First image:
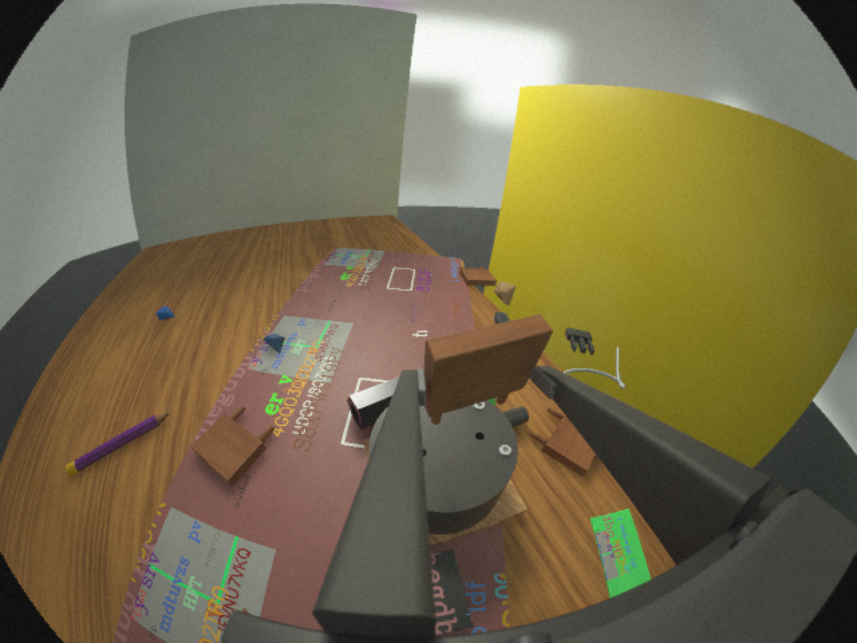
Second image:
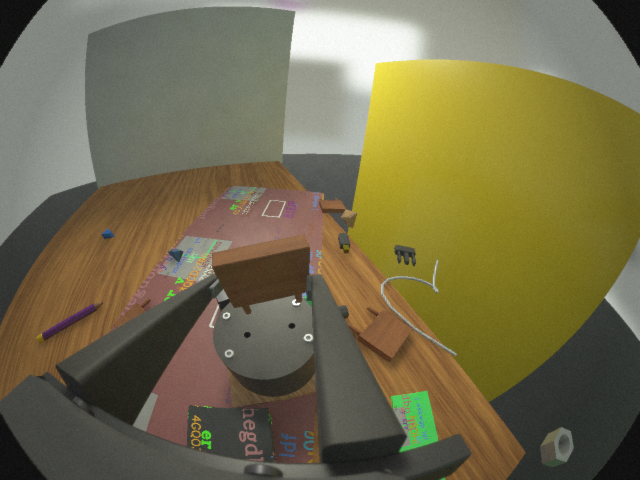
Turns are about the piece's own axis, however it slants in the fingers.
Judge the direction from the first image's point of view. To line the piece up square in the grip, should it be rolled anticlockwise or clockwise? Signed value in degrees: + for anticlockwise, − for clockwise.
-16
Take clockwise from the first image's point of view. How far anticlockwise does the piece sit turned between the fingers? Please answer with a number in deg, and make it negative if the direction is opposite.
16
